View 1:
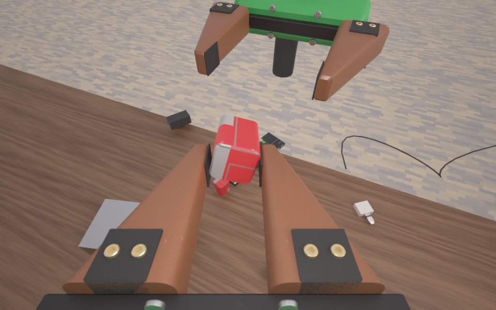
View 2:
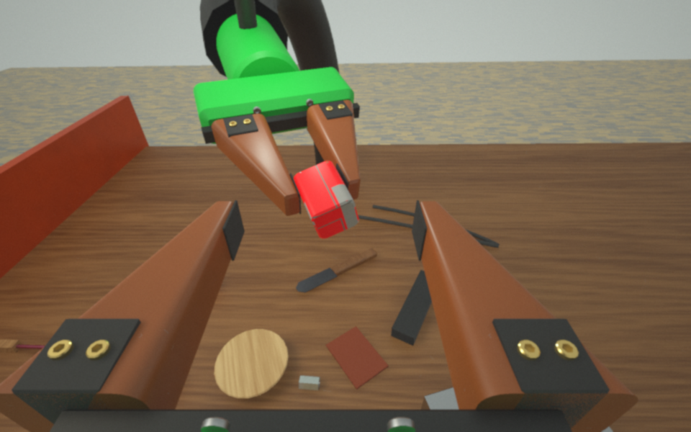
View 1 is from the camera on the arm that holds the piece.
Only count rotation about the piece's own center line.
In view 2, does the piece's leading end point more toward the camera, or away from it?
toward
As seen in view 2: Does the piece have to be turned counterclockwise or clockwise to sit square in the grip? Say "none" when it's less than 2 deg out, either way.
clockwise
